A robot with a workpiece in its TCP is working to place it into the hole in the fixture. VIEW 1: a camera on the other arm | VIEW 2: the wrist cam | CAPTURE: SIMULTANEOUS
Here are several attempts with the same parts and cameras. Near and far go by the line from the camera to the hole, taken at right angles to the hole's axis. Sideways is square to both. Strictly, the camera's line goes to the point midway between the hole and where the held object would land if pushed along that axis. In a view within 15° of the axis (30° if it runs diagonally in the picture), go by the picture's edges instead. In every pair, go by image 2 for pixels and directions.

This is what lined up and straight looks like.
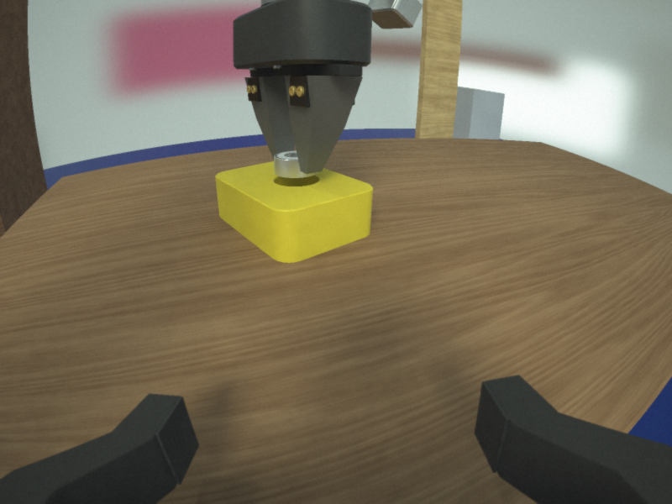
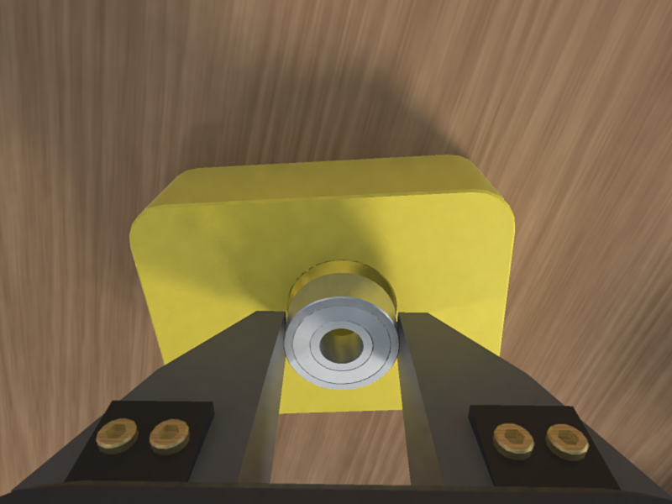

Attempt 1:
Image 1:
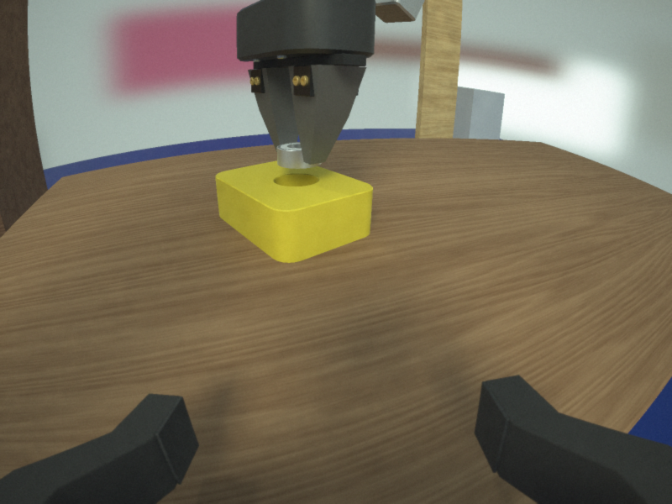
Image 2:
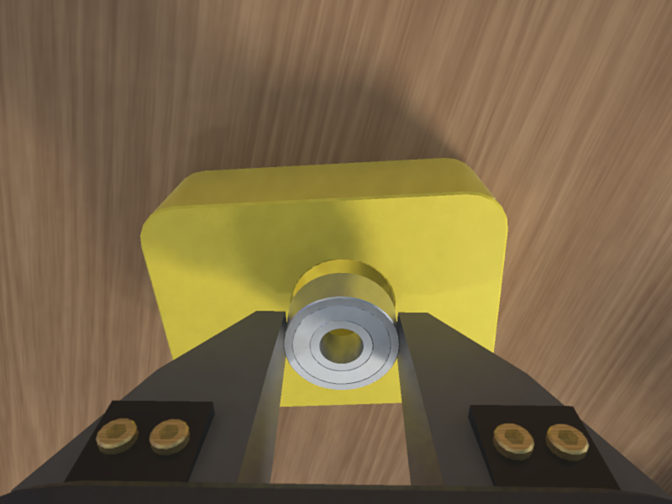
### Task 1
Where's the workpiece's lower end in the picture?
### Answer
(341, 319)
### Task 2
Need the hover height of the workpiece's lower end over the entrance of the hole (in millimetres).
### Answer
11

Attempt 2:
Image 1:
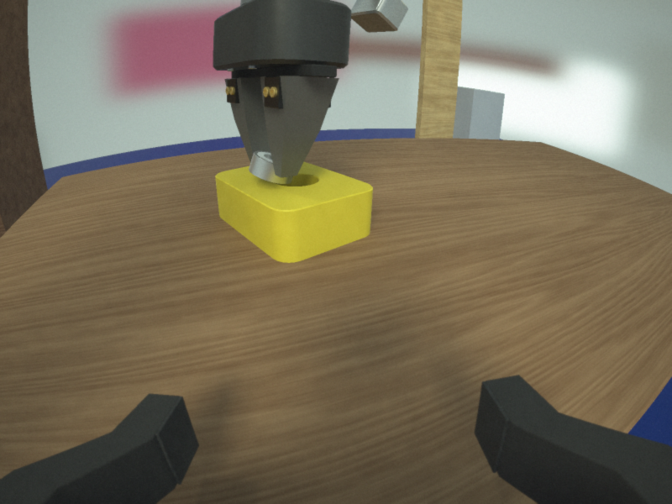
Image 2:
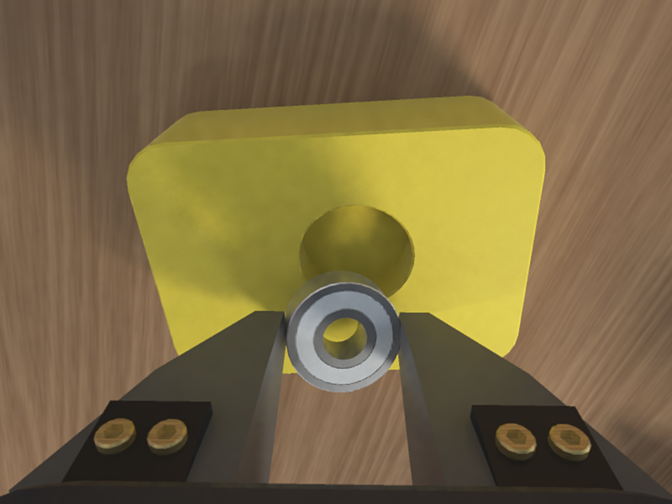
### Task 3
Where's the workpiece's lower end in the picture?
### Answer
(338, 322)
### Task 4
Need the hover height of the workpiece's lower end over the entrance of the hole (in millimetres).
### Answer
5

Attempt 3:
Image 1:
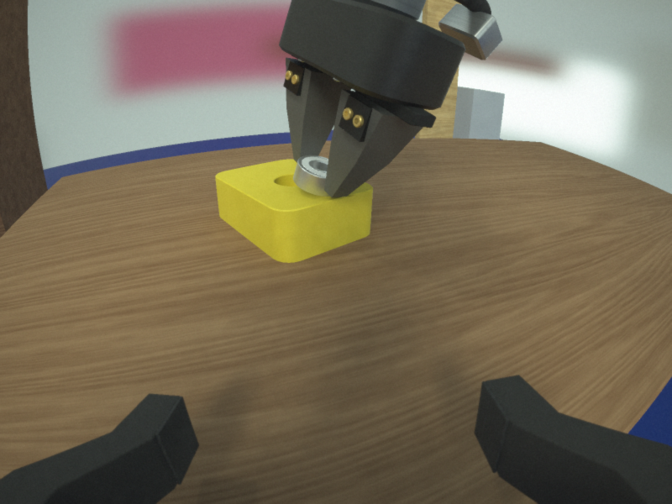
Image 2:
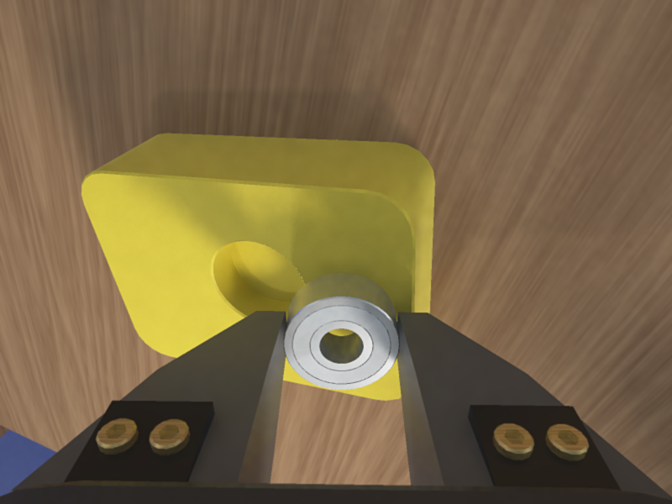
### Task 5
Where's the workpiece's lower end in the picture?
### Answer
(341, 319)
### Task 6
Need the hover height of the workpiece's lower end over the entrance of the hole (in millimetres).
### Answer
5

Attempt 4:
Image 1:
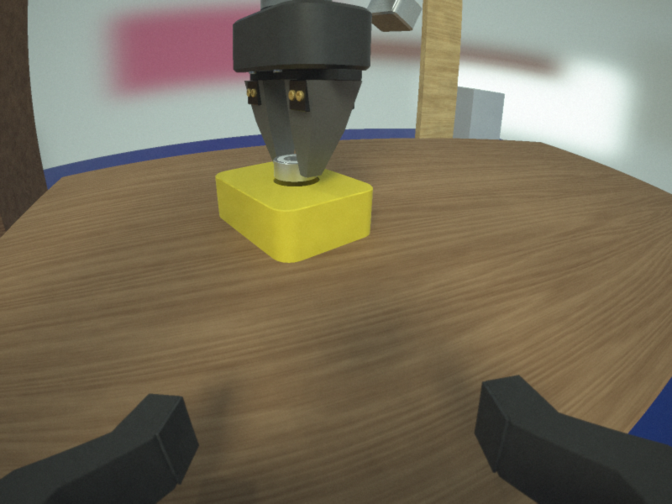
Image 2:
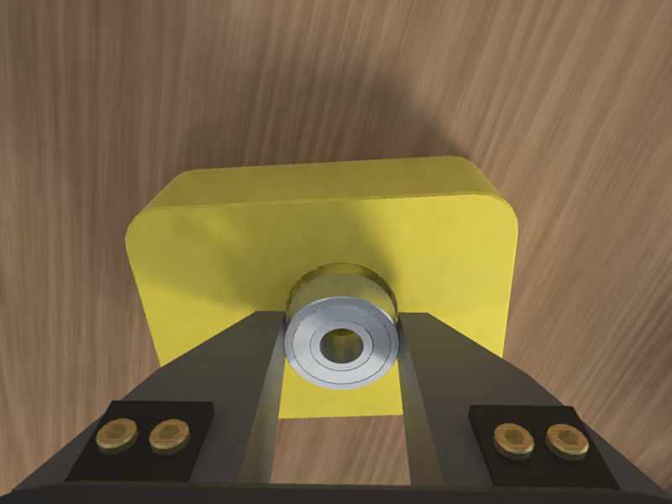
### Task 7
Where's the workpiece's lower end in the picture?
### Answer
(341, 319)
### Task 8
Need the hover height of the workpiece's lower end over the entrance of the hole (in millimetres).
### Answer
3

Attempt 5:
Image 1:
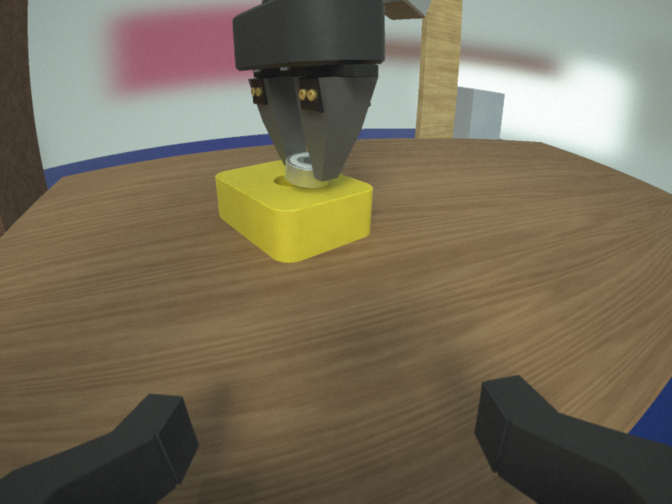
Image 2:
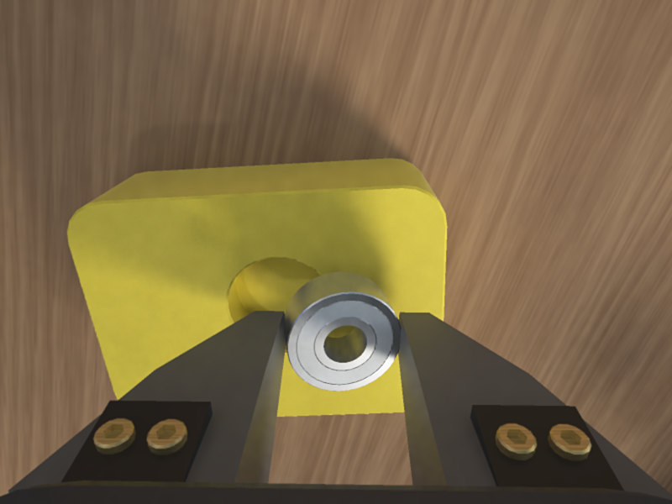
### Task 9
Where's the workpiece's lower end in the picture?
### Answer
(337, 320)
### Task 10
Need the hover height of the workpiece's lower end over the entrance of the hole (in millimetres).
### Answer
5
